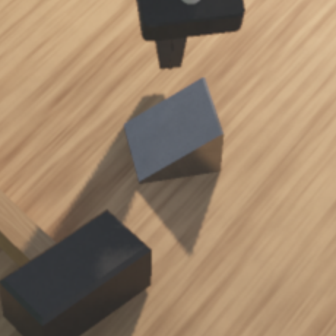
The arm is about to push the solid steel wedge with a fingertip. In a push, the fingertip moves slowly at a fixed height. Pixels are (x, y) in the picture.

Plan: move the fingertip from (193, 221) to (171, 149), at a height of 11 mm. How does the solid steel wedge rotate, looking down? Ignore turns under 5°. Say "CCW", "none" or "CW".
CW
